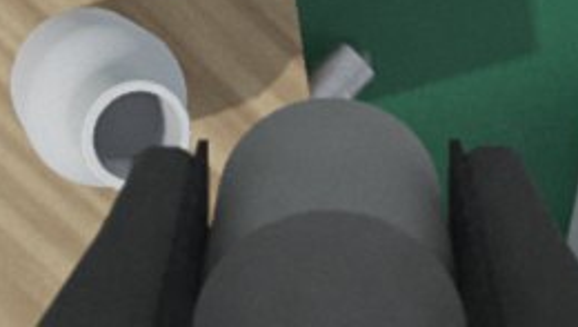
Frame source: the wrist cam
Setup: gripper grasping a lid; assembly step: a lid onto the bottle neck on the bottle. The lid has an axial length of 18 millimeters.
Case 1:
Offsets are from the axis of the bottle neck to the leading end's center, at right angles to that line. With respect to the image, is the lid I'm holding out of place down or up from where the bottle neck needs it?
up
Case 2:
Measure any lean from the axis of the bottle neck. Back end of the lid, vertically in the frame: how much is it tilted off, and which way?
12.3°, down
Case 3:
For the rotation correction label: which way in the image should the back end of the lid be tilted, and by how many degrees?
Right, 17.1°
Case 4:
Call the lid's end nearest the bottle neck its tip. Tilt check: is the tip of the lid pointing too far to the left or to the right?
right
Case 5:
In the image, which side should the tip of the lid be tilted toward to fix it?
Left
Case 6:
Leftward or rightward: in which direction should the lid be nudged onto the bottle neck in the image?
Leftward
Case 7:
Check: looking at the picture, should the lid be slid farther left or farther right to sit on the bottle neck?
Farther left
